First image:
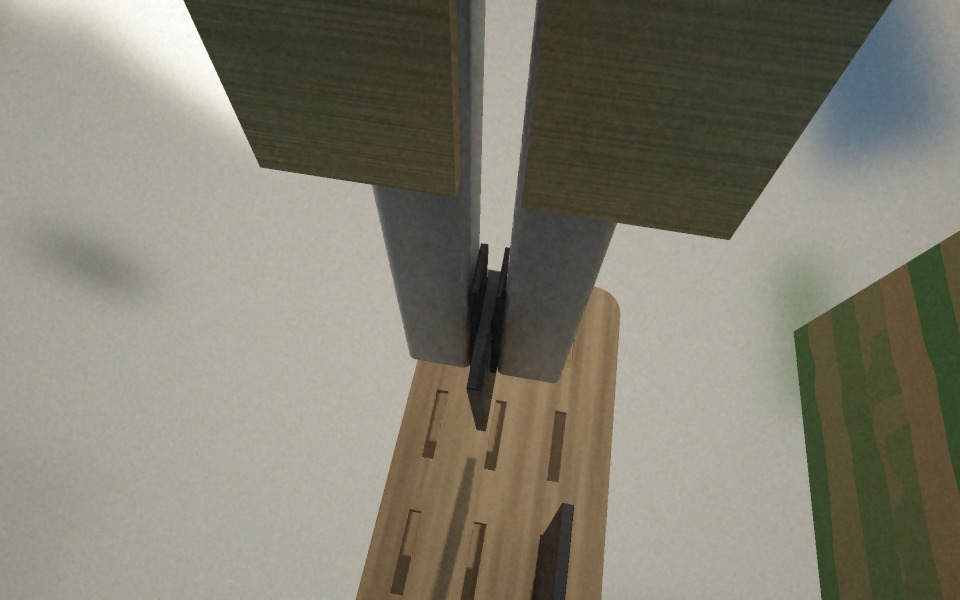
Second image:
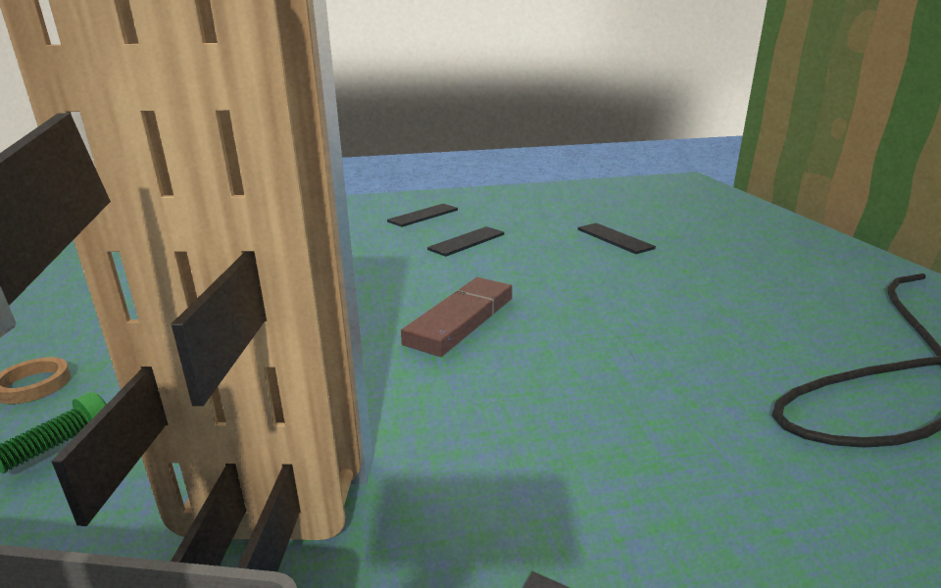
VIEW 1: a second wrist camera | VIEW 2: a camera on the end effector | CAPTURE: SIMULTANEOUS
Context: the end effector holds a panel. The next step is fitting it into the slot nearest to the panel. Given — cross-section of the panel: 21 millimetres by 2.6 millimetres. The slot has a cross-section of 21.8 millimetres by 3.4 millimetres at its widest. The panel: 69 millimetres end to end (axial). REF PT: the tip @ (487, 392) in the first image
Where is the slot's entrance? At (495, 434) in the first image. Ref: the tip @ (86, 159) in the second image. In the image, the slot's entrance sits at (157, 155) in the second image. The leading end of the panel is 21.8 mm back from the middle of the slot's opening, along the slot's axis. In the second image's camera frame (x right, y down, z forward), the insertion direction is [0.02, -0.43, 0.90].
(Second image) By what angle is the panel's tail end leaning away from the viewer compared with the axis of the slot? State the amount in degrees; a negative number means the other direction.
5
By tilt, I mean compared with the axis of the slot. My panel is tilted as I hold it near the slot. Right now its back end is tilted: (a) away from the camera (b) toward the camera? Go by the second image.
a
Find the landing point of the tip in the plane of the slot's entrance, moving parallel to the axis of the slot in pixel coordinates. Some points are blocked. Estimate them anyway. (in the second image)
(138, 140)
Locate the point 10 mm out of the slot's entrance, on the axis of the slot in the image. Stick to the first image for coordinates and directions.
(497, 423)
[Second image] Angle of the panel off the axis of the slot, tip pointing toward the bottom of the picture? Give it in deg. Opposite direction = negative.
-13
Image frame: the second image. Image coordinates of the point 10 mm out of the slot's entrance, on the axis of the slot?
(136, 164)
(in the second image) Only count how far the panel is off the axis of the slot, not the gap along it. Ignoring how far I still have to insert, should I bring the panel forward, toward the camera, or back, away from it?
I should bring it forward.
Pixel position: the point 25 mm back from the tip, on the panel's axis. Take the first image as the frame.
(487, 376)
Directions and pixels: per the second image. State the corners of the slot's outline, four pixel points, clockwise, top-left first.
(140, 111), (153, 111), (173, 197), (160, 197)
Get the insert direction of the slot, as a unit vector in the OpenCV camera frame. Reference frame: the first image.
[-0.02, 0.52, 0.85]
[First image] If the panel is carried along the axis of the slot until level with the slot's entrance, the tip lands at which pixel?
(485, 420)
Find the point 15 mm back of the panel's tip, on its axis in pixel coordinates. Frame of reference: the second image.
(46, 193)
